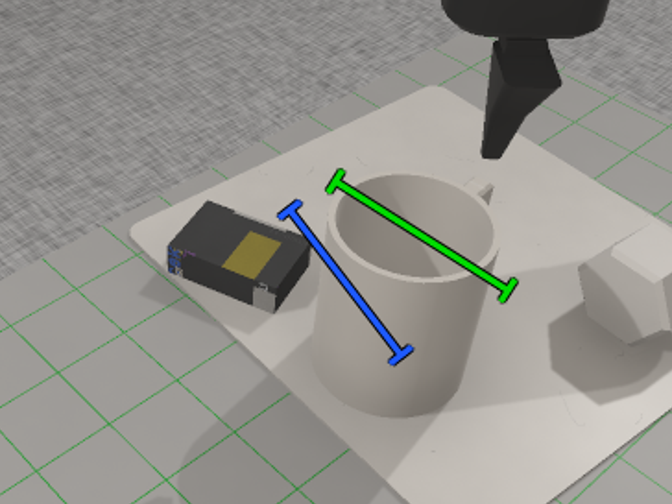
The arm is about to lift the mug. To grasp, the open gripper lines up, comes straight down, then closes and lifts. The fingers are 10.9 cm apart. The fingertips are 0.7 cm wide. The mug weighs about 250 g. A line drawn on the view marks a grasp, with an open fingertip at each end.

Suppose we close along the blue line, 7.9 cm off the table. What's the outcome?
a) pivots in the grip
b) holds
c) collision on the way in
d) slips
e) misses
d
